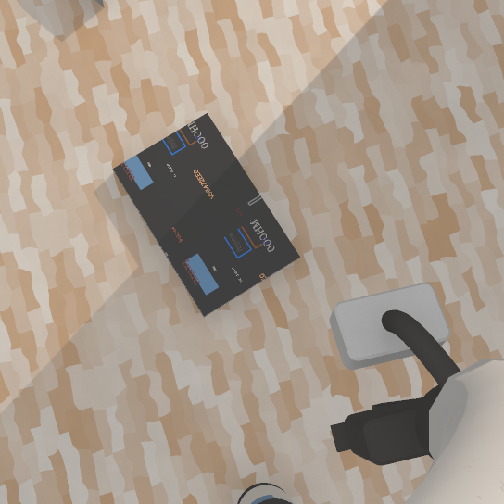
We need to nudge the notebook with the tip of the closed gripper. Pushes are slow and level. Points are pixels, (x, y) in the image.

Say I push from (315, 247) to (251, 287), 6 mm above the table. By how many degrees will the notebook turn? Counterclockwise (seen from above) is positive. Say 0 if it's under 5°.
-24
